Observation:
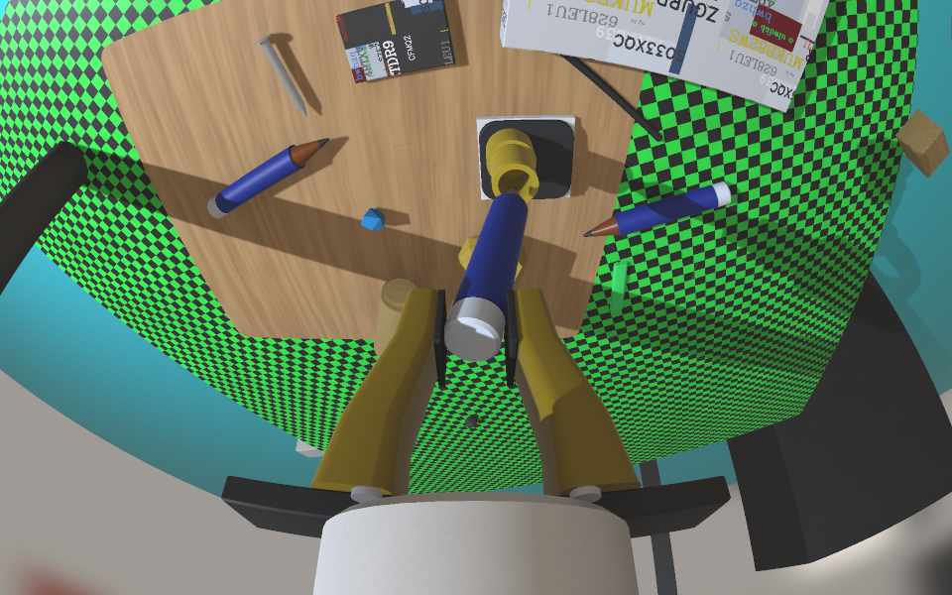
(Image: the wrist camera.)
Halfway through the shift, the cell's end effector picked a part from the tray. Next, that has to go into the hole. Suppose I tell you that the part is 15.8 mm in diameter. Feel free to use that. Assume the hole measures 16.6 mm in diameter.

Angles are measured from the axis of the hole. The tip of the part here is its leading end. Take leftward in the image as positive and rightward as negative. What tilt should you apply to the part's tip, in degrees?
10°
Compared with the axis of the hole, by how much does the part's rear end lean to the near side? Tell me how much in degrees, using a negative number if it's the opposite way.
7
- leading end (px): (515, 188)
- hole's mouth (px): (515, 185)
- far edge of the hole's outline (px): (518, 199)
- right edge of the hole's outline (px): (532, 182)
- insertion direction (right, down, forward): [0.00, -0.67, 0.74]
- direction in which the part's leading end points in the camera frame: [0.19, -0.59, 0.78]
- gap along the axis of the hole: 1.9 mm
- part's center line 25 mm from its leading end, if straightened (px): (520, 216)
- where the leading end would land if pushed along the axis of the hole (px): (515, 186)
